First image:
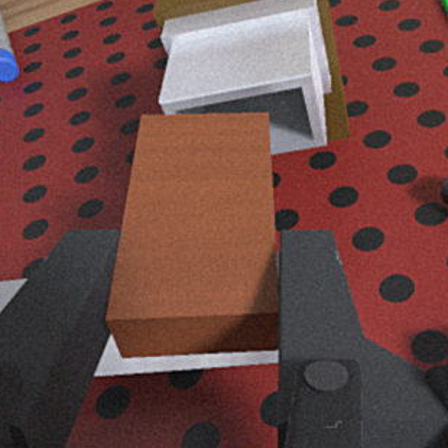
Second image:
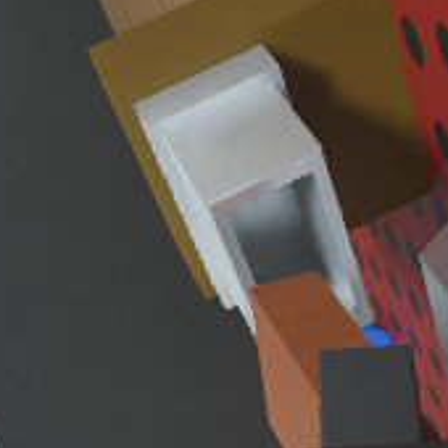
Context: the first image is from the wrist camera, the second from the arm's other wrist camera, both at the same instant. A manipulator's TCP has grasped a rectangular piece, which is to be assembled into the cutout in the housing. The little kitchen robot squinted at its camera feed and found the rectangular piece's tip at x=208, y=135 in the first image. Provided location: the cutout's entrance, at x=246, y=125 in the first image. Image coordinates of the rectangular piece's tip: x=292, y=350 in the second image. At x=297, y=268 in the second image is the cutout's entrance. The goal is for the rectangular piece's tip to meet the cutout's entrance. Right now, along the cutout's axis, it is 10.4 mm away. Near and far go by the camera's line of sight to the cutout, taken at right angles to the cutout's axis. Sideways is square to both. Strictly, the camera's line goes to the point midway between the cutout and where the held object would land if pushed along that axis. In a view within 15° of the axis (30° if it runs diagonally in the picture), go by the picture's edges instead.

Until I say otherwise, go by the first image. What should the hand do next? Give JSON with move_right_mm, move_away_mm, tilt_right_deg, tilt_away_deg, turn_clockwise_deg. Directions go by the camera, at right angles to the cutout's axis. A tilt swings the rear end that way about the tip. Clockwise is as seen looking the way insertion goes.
{"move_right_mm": 7.6, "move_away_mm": 4.1, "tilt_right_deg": -3, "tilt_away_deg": 0, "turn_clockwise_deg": -13}
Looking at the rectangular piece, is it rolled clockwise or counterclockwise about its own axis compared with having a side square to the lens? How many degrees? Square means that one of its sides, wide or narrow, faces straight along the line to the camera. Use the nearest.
counterclockwise, 8°
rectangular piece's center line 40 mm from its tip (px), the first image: x=199, y=295
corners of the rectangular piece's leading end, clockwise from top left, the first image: x=141, y=115, x=268, y=112, x=269, y=154, x=151, y=157
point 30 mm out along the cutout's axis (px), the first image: x=239, y=223
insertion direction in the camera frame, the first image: [-0.03, -0.76, 0.64]
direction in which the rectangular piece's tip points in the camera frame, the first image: [-0.08, -0.77, 0.64]
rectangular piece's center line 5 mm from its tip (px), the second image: x=303, y=367
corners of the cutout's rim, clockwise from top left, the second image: x=226, y=212, x=312, y=171, x=360, y=317, x=284, y=353
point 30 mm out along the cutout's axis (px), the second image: x=369, y=378
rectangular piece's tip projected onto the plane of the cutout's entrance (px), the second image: x=270, y=313
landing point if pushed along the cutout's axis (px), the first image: x=212, y=105
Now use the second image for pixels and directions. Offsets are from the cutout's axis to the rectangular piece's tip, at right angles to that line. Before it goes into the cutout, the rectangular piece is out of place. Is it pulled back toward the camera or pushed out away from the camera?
Pushed out
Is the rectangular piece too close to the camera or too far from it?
Too far
